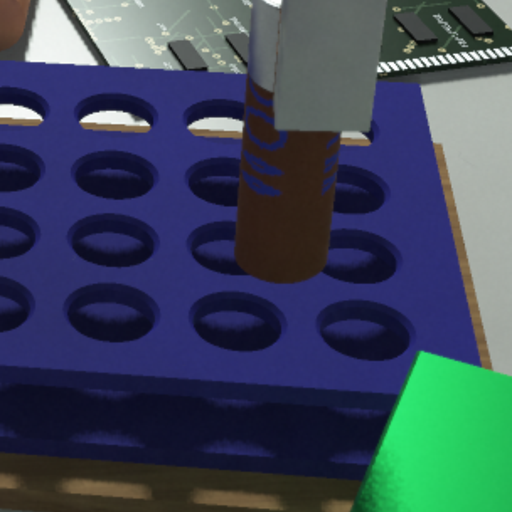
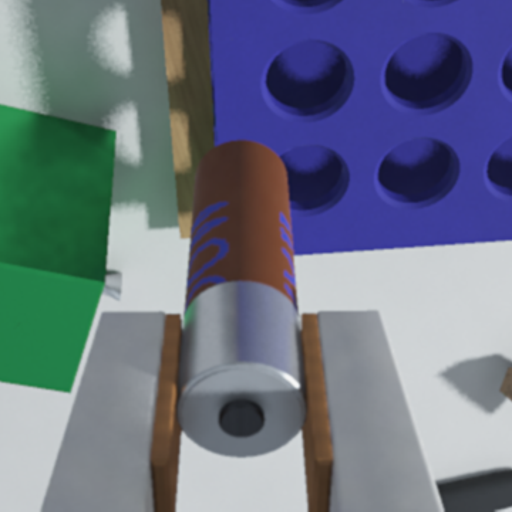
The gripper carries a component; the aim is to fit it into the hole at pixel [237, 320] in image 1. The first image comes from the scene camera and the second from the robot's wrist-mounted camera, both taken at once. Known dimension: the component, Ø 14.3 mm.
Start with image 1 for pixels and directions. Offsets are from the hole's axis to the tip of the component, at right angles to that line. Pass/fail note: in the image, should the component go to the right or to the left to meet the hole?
To the left
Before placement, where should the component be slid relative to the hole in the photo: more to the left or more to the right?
It should be slid more to the left.
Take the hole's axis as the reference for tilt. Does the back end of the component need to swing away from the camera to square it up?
Yes
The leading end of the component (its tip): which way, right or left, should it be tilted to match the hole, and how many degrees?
Left, 2.9°
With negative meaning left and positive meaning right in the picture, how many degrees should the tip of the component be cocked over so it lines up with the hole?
-2.9°
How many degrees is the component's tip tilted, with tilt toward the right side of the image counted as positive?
2.9°
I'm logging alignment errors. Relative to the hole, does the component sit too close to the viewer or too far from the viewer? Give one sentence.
It sits too close to the viewer.
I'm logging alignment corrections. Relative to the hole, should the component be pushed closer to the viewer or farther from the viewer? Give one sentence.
It should be pushed farther from the viewer.
